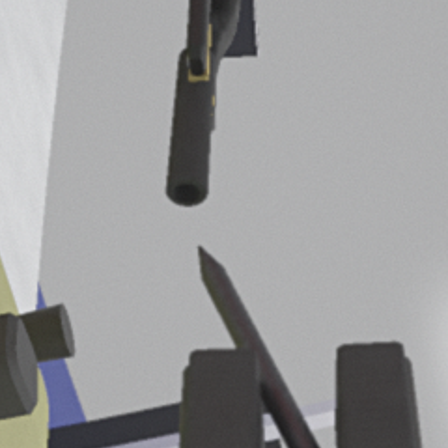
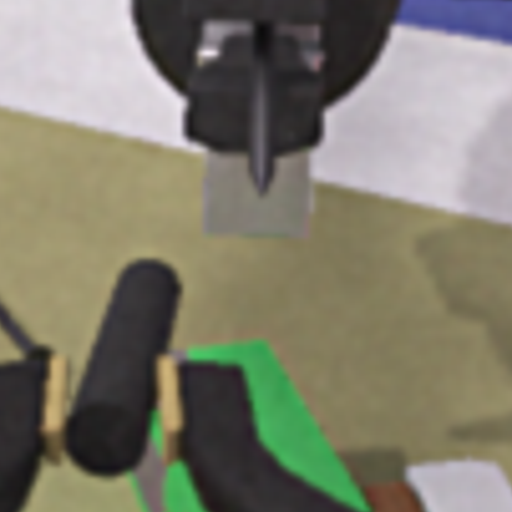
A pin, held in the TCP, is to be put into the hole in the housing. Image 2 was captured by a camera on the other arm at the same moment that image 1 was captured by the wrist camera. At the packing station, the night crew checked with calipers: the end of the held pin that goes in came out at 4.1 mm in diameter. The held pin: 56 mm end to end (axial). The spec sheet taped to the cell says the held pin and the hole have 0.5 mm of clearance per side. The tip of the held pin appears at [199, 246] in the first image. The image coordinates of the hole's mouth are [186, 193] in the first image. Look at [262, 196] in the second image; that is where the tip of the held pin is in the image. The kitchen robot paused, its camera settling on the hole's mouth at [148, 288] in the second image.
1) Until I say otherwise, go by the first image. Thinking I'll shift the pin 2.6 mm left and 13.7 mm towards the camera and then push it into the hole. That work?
No. That move goes the wrong way. Tilt the pin's rear end 23° left, pivoting on its leading end. Shift the pin 2.6 mm left and 13.7 mm away from the camera. Then slide it straight in.

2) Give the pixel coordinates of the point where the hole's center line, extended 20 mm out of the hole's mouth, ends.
[181, 274]

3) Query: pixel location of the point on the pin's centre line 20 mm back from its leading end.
[247, 340]

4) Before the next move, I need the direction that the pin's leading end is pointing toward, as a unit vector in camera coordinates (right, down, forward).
[-0.39, -0.66, 0.64]

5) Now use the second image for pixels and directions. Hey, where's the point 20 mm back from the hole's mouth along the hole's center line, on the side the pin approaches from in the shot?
[163, 237]

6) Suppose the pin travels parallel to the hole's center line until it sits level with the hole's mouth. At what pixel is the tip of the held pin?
[258, 256]

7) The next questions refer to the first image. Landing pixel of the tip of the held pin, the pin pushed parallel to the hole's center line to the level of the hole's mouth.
[204, 139]

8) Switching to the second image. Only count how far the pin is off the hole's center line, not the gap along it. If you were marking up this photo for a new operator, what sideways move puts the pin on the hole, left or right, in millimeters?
Left, 12.3 mm

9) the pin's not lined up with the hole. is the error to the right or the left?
to the right
